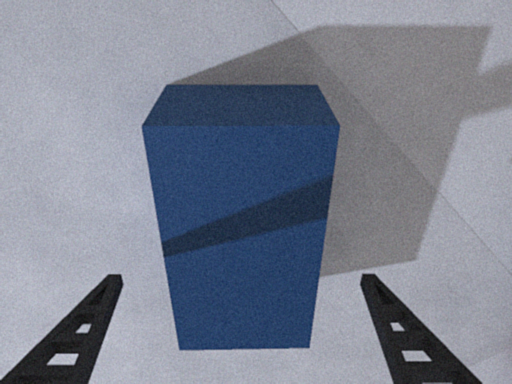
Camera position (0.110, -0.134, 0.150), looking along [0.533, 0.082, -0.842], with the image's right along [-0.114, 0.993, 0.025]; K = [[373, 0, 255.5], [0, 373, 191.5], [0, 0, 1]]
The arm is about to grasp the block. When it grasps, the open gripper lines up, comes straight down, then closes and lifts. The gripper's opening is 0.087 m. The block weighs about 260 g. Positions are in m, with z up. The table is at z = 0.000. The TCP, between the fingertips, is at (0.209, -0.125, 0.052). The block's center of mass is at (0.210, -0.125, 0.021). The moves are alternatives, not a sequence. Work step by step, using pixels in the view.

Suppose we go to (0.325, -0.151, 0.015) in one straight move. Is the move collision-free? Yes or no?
Path of the gripper's tip: (243, 279) to (182, 366)
Height above the table: 0.052 m to 0.015 m
After 0.043 m, a finger hits the block at (311, 330).
Answer: No

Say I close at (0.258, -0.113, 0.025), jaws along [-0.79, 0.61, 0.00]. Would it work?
Open fingertips: (201, 350) and (323, 262)
Their height above the table: 0.025 m
Way in: clear.
The fingers overlap it by 0.017 m from their tips.
They meet a corner or a slope.
That's too steep for friction to hold.
Answer: No

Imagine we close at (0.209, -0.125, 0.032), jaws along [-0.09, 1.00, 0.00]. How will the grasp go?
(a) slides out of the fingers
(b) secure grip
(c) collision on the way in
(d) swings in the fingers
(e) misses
Open fingertips: (136, 243) and (348, 243)
Their height above the table: 0.032 m
Way in: clear.
The fingers overlap it by 0.010 m from their tips.
Width at the pads: 0.060 m
Once gripped, the pads press on it head-on.
Weight: about 260 g
Center of mass: (243, 226), 0.001 m horizontally from the middle of where it's gripped
The pads can hold that.
Answer: b
